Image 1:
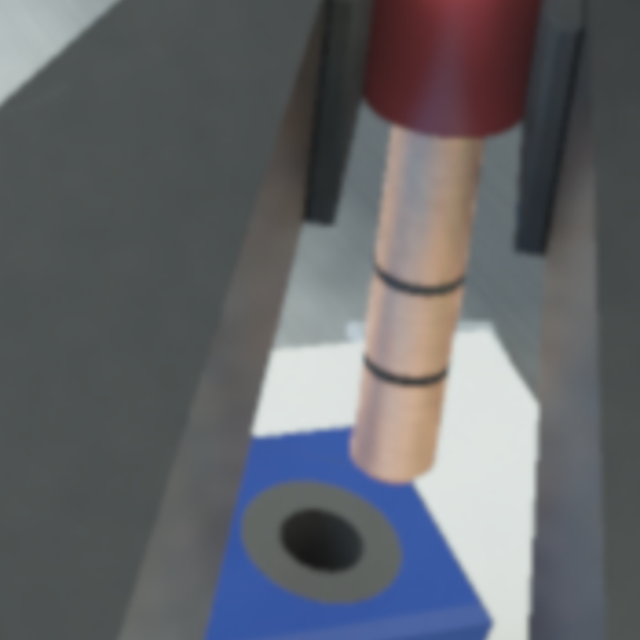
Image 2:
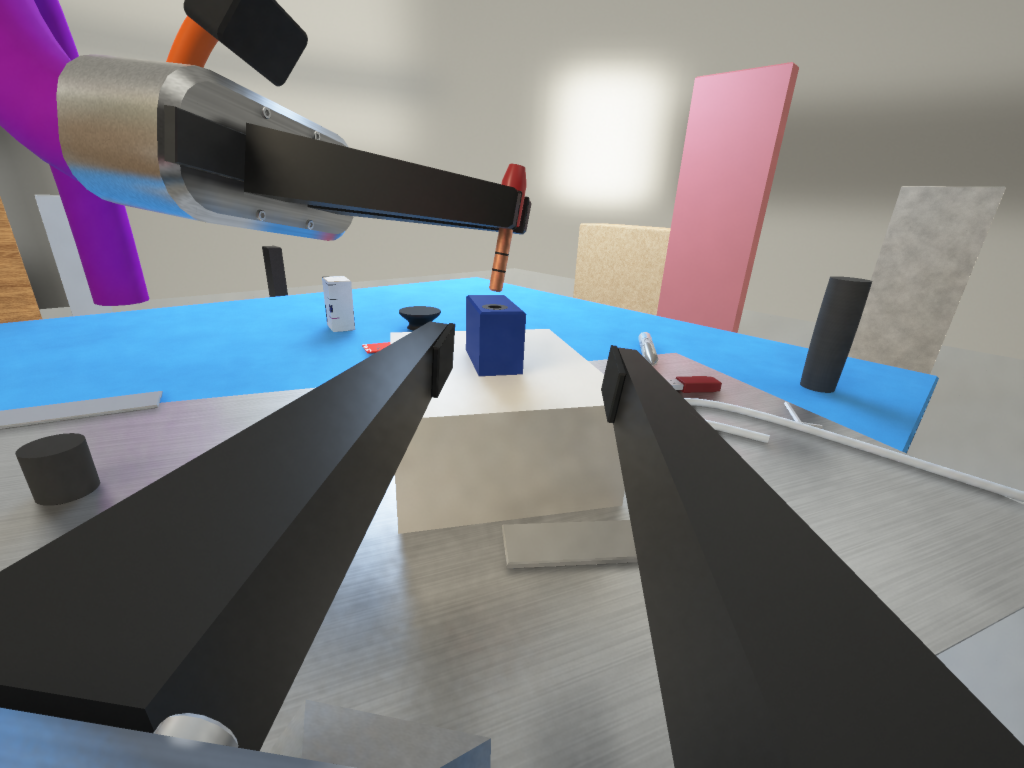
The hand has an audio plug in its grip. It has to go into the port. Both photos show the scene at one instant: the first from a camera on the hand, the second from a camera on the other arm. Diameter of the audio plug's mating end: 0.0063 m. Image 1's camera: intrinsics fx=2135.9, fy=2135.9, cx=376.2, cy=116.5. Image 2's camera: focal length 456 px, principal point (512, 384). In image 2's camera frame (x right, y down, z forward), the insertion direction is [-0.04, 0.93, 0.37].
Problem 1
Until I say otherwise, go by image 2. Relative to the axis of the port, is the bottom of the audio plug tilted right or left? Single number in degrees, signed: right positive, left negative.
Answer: -8
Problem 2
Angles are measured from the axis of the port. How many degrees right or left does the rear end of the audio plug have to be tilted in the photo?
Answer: 8° left.
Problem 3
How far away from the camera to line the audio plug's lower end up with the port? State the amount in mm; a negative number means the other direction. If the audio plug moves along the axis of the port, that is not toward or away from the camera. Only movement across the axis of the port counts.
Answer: +3.4
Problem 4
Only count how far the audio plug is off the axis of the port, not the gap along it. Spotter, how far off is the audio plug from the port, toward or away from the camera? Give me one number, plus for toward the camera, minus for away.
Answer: +3.4 mm
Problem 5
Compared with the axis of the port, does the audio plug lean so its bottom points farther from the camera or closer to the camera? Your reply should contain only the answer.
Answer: closer
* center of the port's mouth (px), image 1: (321, 540)
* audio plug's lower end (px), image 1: (391, 465)
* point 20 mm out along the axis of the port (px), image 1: (389, 340)
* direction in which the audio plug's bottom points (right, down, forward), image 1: [-0.11, 0.89, 0.44]
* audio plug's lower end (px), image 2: (495, 291)
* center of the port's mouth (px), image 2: (494, 306)
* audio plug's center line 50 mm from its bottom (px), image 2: (515, 176)
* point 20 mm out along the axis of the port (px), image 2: (496, 264)
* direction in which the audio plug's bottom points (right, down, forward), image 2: [-0.19, 0.95, 0.25]
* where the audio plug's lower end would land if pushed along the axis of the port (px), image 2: (494, 308)
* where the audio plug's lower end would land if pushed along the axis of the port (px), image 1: (364, 542)
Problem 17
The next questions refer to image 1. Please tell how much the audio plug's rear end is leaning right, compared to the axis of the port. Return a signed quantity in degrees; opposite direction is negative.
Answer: -9
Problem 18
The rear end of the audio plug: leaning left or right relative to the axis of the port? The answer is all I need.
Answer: left
